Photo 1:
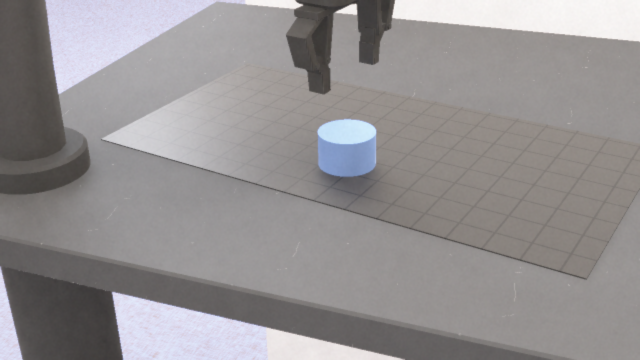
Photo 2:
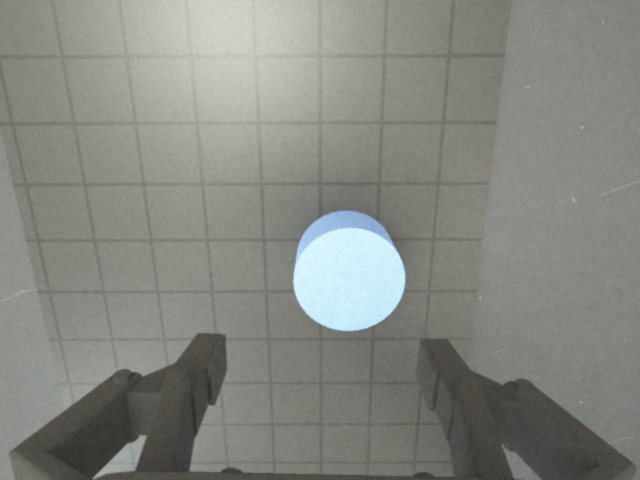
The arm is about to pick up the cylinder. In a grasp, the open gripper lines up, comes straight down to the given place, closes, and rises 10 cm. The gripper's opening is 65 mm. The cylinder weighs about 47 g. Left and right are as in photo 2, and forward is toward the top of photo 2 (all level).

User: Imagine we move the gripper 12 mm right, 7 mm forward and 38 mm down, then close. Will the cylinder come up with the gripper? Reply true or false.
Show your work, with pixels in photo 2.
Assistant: Open fingertips: (272, 286) and (426, 290)
Their height above the table: 34 mm
Way in: clear.
Between the pads: nothing. They close 5 mm short of it.
Answer: false
